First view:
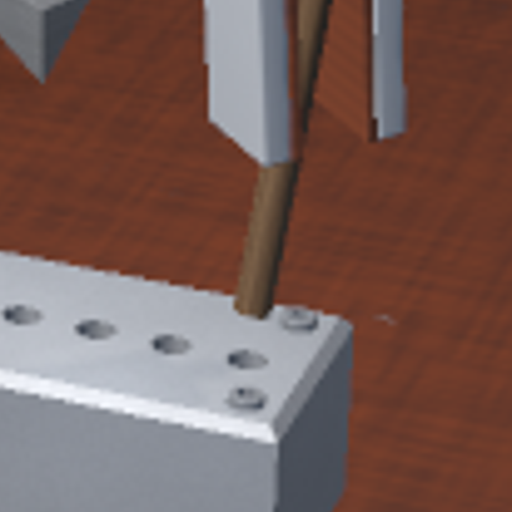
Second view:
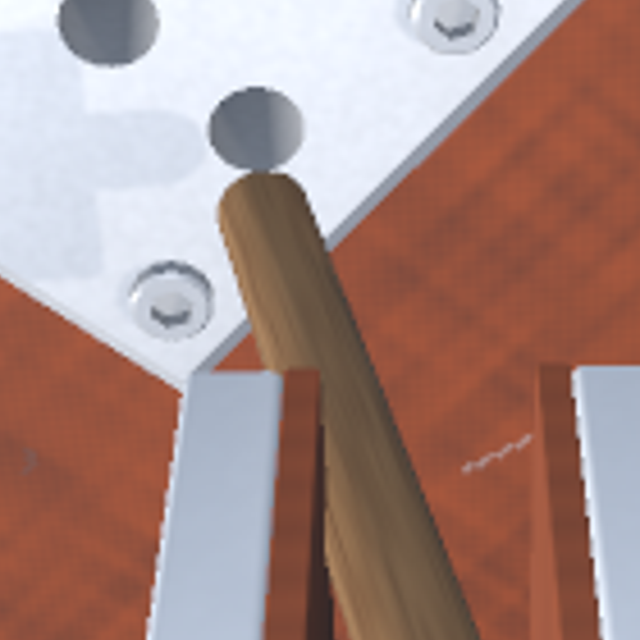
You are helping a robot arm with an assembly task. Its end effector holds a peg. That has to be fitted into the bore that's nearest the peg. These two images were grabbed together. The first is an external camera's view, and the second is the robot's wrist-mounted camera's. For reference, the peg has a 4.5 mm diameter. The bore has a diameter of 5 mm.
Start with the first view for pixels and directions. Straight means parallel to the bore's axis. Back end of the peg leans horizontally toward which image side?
Right

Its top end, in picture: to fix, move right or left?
left

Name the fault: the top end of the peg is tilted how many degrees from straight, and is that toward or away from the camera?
4 degrees away from the camera

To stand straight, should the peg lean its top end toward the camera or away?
toward
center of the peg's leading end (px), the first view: [252, 310]
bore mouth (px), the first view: [247, 360]
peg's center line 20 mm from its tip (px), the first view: [282, 157]
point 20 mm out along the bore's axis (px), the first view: [255, 210]
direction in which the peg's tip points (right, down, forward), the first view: [-0.13, 0.95, 0.27]
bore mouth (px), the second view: [256, 130]
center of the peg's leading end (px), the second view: [262, 210]
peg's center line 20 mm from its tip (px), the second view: [349, 455]
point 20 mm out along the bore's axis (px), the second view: [272, 354]
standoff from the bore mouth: 6.9 mm
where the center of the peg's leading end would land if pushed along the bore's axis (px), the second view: [257, 141]
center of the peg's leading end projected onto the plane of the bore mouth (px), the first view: [249, 362]

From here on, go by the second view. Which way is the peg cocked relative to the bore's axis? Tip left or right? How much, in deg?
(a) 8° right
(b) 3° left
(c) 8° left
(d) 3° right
c
